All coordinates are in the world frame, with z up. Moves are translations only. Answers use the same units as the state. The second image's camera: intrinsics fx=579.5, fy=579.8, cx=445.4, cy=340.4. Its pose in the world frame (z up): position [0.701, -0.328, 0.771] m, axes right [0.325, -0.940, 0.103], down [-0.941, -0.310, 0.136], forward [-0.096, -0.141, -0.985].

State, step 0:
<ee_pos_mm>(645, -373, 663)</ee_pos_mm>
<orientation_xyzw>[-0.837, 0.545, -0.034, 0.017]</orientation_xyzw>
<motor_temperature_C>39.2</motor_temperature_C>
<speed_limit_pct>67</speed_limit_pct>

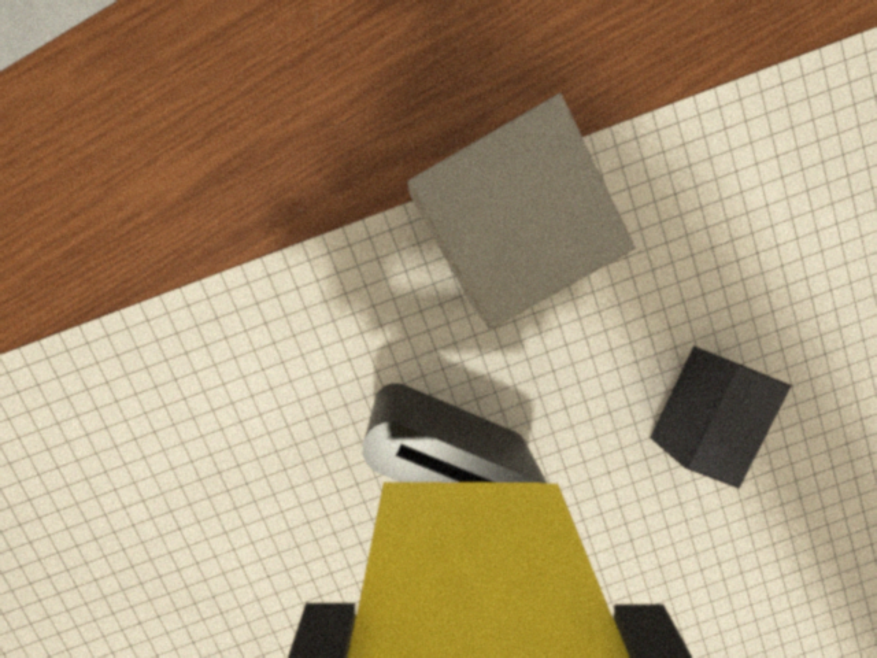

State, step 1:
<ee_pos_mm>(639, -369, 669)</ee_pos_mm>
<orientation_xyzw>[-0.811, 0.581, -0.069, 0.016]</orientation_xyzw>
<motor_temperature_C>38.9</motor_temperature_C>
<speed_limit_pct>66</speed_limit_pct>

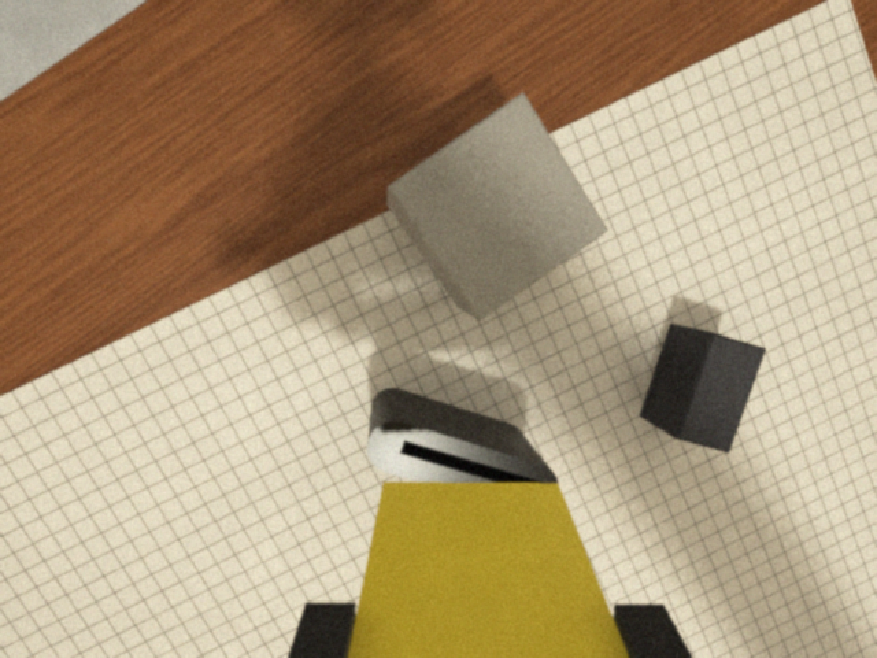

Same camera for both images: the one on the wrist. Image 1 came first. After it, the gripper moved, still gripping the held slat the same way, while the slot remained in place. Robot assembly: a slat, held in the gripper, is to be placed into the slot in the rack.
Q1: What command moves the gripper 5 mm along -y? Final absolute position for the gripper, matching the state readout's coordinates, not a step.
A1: (639, -374, 669)

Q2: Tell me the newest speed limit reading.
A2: 66%

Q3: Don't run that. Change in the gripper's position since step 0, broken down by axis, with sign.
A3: (-6, 4, 6)
